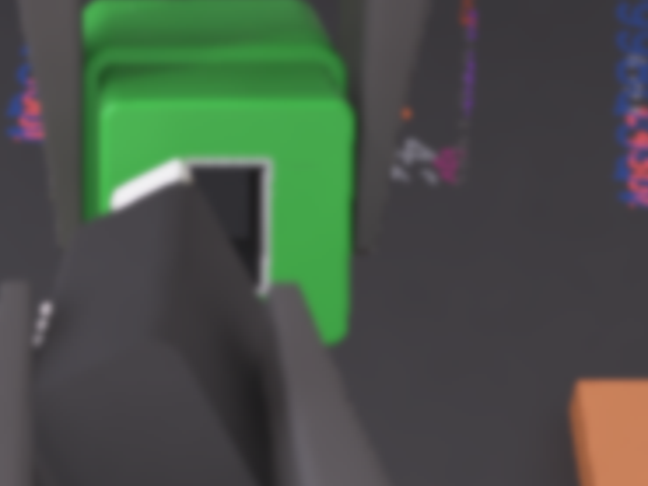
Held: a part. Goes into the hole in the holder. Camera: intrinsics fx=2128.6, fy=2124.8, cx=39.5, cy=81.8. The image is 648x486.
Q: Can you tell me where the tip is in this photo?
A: (178, 228)

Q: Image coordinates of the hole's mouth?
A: (226, 226)

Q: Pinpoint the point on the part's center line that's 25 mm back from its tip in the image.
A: (164, 324)

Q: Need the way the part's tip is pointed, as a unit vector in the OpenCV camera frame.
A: [0.11, -0.24, 0.96]

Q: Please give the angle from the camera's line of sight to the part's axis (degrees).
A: 18

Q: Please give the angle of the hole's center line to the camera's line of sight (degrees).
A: 18

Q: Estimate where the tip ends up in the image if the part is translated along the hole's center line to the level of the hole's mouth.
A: (177, 223)

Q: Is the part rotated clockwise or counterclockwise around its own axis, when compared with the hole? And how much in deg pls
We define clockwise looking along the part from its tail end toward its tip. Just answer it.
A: 29° counterclockwise

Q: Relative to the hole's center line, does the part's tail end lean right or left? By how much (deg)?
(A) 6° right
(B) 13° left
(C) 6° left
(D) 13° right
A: C

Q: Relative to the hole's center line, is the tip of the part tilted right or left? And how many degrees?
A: 6° right

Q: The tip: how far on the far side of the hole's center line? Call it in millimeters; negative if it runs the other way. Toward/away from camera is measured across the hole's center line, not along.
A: -1

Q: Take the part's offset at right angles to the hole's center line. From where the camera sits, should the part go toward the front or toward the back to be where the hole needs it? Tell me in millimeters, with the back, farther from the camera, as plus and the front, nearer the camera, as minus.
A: +1 mm
